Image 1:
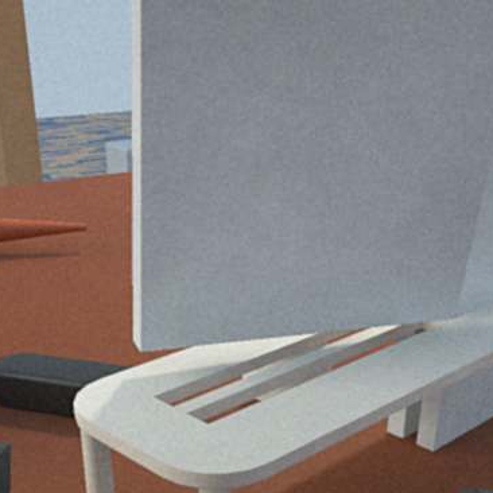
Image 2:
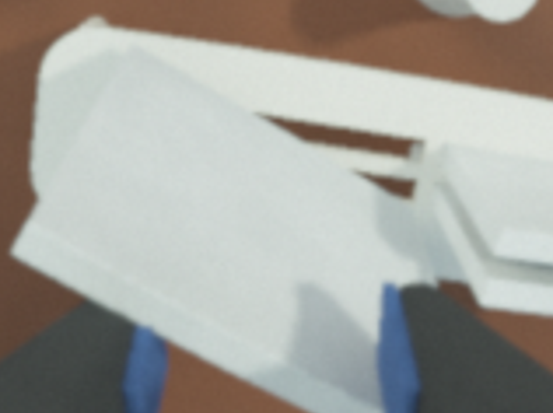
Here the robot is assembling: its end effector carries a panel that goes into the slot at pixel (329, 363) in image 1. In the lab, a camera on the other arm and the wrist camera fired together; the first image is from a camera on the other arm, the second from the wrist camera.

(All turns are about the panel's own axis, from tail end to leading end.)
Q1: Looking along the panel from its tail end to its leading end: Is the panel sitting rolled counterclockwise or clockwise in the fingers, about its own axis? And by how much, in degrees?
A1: 32 degrees clockwise

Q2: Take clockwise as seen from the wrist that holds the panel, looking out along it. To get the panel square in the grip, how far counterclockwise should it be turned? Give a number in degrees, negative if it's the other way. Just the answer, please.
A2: 32

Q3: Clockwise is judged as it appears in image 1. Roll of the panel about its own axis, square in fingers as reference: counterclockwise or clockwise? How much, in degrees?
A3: 32 degrees clockwise
